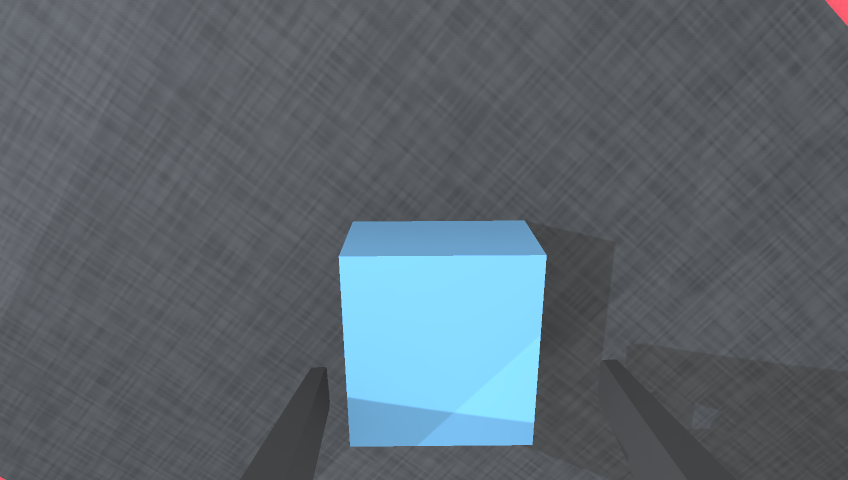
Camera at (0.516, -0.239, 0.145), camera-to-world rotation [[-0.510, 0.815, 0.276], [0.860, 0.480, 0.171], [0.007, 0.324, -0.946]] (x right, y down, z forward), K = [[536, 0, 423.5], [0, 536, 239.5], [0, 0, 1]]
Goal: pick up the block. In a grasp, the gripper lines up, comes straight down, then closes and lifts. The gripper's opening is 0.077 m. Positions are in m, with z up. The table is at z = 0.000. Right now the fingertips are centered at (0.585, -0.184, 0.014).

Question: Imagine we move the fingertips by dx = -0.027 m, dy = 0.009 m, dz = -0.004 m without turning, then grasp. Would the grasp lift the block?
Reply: No
